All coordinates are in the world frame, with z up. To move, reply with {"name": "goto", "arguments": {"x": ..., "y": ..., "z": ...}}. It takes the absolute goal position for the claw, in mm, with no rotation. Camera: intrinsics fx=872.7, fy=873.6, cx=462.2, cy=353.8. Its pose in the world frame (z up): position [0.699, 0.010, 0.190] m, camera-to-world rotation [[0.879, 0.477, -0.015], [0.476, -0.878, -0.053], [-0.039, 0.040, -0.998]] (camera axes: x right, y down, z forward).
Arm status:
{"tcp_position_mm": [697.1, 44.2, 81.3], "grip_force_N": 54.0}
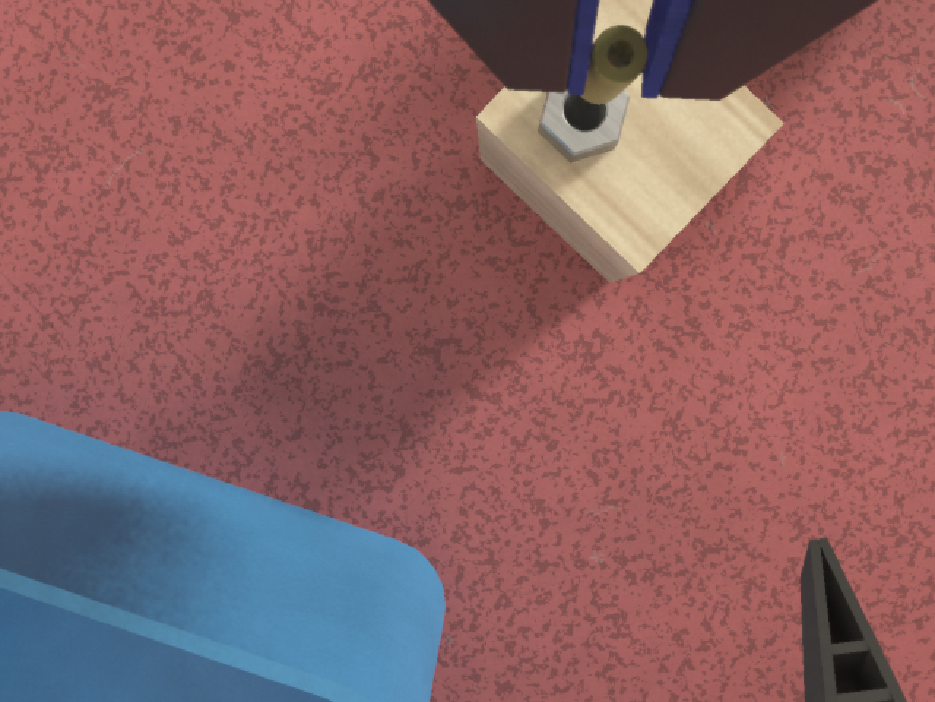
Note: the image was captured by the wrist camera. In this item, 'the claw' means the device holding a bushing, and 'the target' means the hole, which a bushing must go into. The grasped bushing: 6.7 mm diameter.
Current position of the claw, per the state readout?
[697.1, 44.2, 81.3]

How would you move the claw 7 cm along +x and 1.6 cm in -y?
{"name": "goto", "arguments": {"x": 767.1, "y": 28.2, "z": 81.3}}

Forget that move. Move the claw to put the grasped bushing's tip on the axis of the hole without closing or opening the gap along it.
{"name": "goto", "arguments": {"x": 696.7, "y": 46.1, "z": 81.3}}
